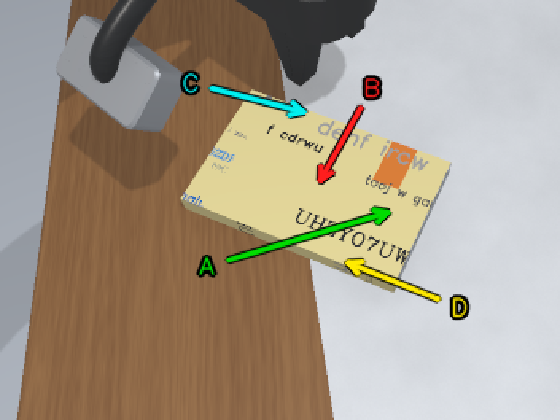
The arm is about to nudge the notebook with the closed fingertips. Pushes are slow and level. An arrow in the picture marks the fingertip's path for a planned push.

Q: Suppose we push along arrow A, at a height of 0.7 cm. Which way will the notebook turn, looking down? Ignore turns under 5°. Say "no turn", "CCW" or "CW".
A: CCW
